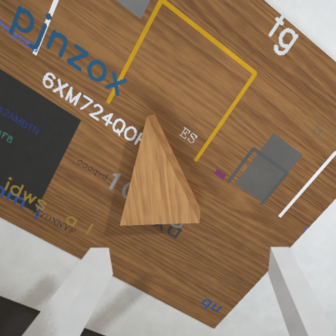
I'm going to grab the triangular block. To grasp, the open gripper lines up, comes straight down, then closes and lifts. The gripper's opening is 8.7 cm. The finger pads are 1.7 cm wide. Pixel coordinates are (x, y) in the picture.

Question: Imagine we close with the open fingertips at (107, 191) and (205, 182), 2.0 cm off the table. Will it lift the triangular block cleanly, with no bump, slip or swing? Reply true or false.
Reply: true
